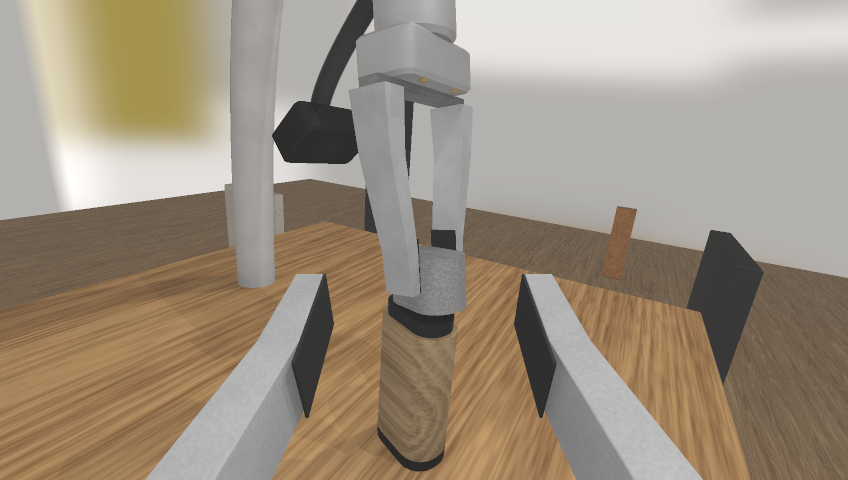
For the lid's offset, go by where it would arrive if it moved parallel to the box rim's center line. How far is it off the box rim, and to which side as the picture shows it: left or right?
5.2 mm to the right

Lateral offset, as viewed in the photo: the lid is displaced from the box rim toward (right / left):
Right

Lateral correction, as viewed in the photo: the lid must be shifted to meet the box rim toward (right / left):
Left

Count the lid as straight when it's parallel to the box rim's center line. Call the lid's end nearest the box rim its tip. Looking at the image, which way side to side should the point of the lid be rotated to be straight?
Left

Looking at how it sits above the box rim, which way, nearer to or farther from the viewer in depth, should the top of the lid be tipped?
Toward the viewer

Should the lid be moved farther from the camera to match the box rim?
Yes

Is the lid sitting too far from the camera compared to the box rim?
No

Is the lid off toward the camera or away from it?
toward
